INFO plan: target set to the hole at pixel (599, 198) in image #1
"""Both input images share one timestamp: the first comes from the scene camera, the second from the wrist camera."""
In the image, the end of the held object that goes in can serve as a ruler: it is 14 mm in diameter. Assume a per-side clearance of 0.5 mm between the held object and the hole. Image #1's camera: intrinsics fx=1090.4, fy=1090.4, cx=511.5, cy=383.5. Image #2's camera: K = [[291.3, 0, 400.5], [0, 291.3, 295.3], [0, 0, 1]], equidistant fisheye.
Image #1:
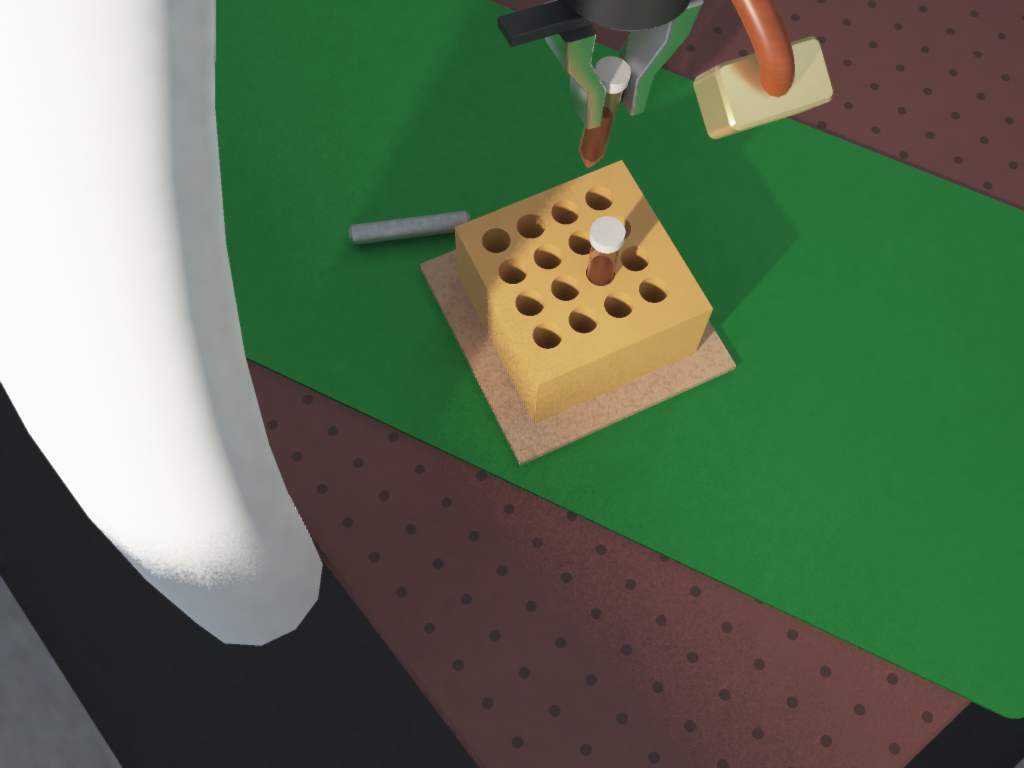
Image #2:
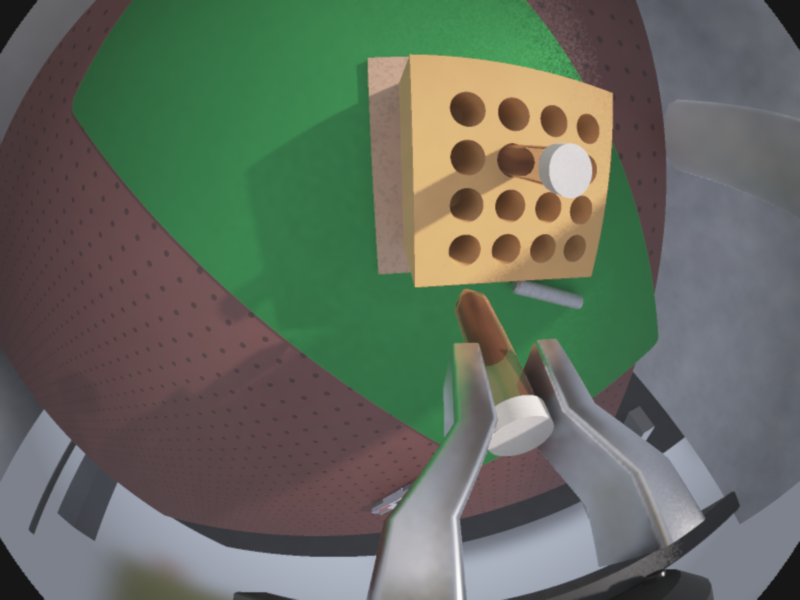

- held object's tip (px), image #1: (588, 164)
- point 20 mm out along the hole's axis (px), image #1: (602, 177)
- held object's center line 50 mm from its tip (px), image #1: (604, 104)
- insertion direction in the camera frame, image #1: [-0.01, 0.39, 0.92]
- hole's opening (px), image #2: (464, 250)
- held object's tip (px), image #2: (465, 292)
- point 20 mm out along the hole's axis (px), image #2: (479, 268)
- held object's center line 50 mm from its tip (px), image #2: (497, 370)
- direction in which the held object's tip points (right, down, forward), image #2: [0.00, -0.47, 0.88]
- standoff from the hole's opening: 8.9 mm
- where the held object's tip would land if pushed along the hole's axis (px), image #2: (460, 283)
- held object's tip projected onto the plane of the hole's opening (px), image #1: (586, 174)
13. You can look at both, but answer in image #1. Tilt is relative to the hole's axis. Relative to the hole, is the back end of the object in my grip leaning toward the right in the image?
Yes
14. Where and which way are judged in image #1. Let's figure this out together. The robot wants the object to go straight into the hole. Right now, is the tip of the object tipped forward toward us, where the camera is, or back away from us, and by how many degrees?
Forward toward us, 2.0 degrees.
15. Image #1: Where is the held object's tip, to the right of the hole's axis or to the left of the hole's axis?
left
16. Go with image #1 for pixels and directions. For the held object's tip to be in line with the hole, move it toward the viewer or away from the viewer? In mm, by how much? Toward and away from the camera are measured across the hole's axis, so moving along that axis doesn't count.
toward, 14.1 mm
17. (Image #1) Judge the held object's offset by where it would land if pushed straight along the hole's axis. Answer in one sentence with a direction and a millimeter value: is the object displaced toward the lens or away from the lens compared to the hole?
It is displaced 14.1 mm away from the lens.
